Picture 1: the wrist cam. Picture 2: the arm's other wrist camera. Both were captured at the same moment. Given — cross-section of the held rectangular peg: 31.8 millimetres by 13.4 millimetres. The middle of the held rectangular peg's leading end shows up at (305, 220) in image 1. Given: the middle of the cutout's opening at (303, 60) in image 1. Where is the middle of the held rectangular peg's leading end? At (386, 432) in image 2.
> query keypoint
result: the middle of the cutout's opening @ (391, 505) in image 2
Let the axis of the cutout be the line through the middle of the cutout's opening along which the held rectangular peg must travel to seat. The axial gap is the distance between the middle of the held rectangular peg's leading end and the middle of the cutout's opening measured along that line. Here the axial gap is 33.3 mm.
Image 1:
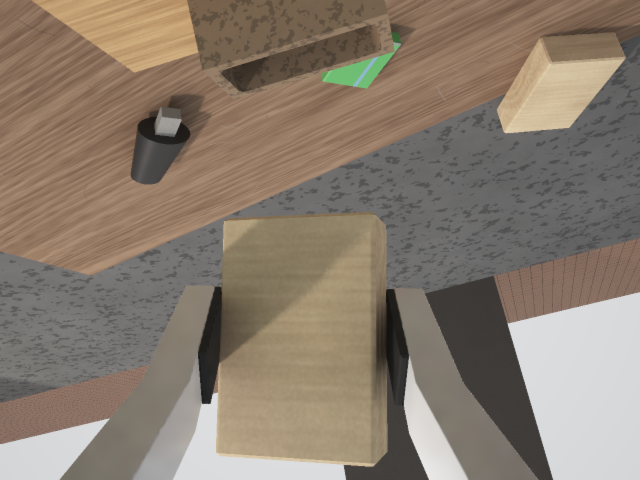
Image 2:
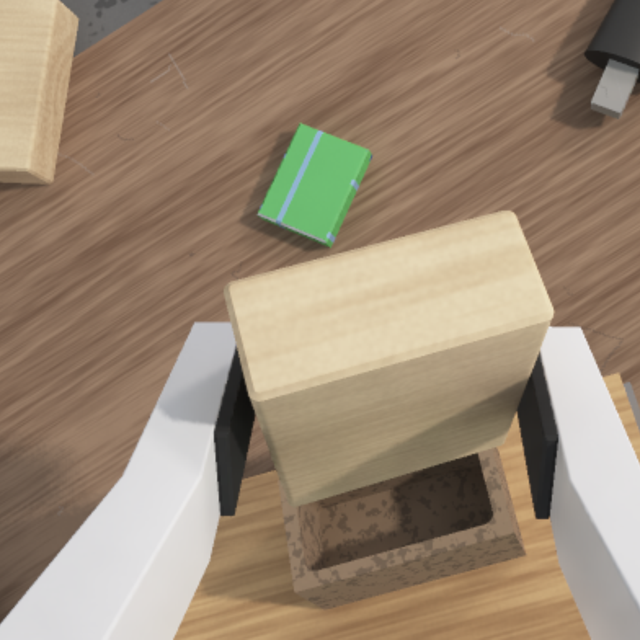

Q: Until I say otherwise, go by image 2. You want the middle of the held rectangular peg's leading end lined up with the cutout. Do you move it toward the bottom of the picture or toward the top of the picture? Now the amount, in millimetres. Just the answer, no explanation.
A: 1.6 mm down

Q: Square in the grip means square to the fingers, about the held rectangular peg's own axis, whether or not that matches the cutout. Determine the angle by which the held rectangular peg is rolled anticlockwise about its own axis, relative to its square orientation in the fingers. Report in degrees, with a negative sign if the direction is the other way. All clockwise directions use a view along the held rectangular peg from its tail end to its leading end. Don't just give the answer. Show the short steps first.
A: Across its leading end, its midline runs from (282, 462) to (487, 403)
Square in the fingers, that would run from (279, 431) to (493, 433)
So it's rolled about 17° anticlockwise
Answer: 17

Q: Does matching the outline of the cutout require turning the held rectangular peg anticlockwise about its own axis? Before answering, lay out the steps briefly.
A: Across its leading end, its midline runs from (282, 462) to (487, 403)
Matched to the cutout, that would run from (281, 454) to (489, 411)
So it's rolled about 5° anticlockwise
Answer: no

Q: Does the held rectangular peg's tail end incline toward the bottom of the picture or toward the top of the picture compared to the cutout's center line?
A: down

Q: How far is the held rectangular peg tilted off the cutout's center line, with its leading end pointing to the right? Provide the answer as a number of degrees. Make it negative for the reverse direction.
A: -14
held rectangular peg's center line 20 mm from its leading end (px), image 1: (304, 317)
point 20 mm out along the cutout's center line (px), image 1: (324, 150)
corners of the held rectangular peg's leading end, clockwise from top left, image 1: (226, 218), (372, 211), (383, 222), (248, 228)
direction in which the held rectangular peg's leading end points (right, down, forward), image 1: [0.01, -0.99, 0.15]
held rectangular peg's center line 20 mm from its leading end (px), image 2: (387, 386)
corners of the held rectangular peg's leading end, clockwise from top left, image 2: (272, 423), (474, 365), (501, 441), (293, 504)
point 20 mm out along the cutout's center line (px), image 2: (362, 472)
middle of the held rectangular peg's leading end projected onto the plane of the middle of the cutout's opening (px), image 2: (432, 493)
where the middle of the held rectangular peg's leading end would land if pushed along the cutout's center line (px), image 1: (271, 70)

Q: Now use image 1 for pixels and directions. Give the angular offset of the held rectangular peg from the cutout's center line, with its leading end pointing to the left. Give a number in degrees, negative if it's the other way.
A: -14

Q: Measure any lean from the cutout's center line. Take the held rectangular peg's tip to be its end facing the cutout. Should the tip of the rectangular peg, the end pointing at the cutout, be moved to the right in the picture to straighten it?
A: No
